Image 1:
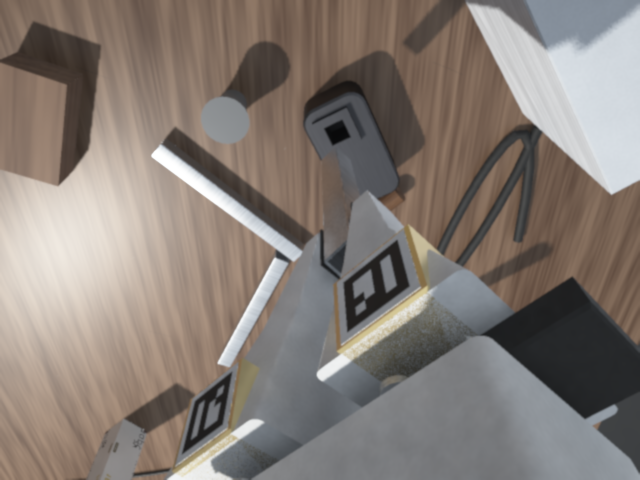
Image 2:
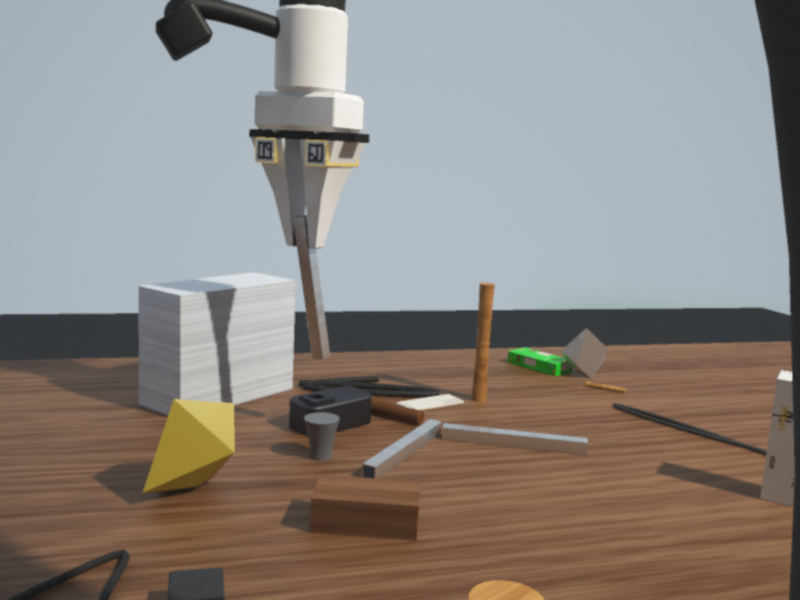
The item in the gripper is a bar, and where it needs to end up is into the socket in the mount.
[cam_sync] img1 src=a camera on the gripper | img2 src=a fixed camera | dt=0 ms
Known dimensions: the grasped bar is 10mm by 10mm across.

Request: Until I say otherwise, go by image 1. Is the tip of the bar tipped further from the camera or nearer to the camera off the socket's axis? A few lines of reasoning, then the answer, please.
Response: Tip at (335, 161)
50 mm back along its center line: (340, 195)
If it were straight, that would be at (340, 215)
The difference has a component of 19.8 px nearer to the camera
At about 2.39 px/mm, that's 19.8 / 2.39 = 8.3 mm
Its back end leans asin(8.3 / 50) = 10° that way, so its tip points further from the camera
Final answer: Further
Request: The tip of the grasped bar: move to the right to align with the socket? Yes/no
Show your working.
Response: Tip at (335, 161), socket at (337, 132)
Gap along the axis ≈ 30.8 mm
Pushed straight in, it lands at (333, 136)
Its miss has a component of 4.0 px to the left
Scale that way ≈ 1.97 px/mm
Offset = 4.0 / 1.97 = 2.0 mm
Final answer: Yes
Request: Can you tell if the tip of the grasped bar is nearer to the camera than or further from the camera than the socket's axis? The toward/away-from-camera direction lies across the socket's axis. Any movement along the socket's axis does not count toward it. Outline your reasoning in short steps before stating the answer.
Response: Image 1: tip at (335, 161), socket at (337, 132)
Image 2: tip at (321, 357), socket at (316, 396)
Let g be the gap along the axis, d the offset away from image 1's camera, and s the offset to the right in image 1
s ≈ -2.0 mm
In image 1 it looks 12.4 mm out along the axis: 0.35 g + 0.94 d + 0.01 s = 12.4
In image 2 it looks 29.0 mm out along the axis: 0.95 g + 0.09 d + 0.28 s = 29.0
Solving: g = 31.0 mm, d = 1.7 mm
Final answer: Further
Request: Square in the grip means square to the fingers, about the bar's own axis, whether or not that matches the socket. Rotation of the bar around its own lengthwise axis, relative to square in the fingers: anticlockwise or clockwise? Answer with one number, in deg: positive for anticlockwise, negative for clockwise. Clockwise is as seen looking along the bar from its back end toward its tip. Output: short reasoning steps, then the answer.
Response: Across its tip, its midline runs from (328, 168) to (343, 153)
Square in the fingers, that would run from (328, 168) to (343, 153)
So it's rolled about 0°
Final answer: 0
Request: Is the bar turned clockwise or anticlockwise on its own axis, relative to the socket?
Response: Anticlockwise
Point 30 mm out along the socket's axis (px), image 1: (340, 156)
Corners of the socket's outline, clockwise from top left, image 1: (323, 128), (342, 119), (351, 137), (332, 145)
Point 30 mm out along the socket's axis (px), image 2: (318, 357)
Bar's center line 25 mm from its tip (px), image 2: (316, 324)
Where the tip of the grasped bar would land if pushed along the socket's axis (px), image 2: (319, 397)
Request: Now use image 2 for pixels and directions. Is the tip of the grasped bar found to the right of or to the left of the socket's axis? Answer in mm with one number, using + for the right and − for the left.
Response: +2.2
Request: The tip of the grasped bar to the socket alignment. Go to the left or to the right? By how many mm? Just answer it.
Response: 2.2 mm left
